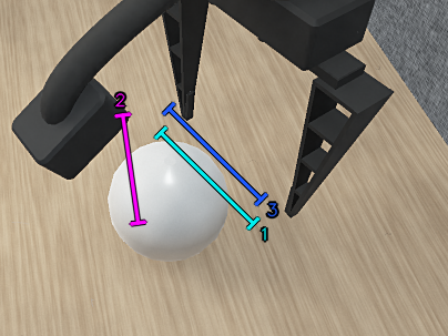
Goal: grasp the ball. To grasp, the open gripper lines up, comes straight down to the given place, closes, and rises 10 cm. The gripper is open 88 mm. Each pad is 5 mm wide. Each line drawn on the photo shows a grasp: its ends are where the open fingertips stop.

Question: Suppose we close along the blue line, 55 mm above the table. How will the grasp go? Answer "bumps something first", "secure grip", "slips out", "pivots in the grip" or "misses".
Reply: misses
